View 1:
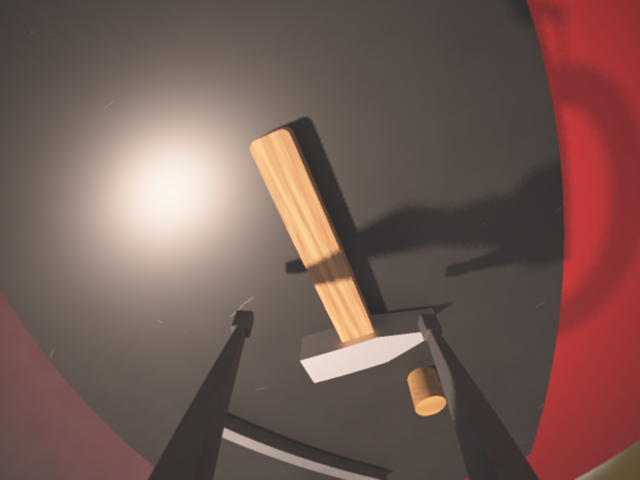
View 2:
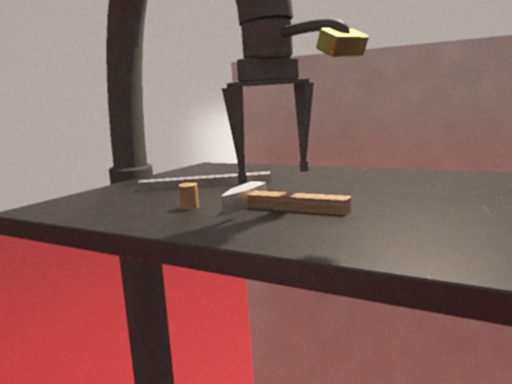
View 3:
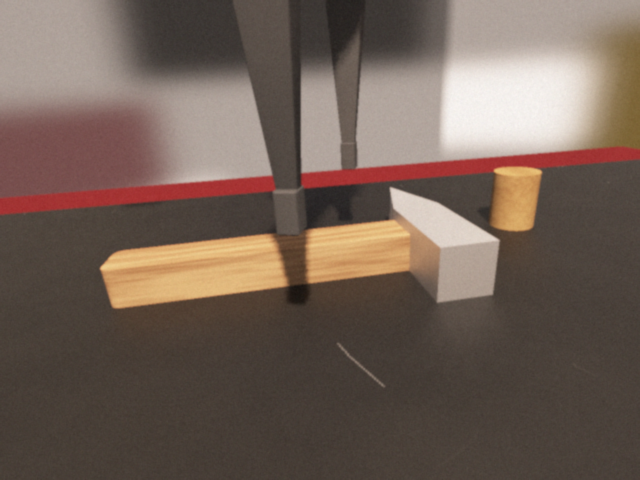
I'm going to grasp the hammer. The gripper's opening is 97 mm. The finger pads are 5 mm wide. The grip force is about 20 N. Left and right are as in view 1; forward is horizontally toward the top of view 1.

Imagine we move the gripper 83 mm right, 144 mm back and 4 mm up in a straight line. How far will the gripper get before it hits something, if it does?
All the way
